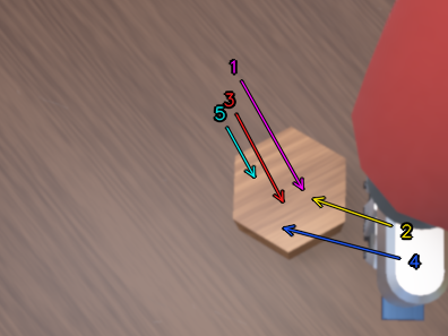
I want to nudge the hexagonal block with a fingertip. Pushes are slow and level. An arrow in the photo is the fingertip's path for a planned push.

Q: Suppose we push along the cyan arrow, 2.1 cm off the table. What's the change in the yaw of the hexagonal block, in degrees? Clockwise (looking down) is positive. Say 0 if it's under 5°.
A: -21

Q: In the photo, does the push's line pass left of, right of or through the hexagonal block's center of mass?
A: Left of it

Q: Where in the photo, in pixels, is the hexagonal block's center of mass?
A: (290, 195)

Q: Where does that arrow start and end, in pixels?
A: From (227, 127) to (254, 176)
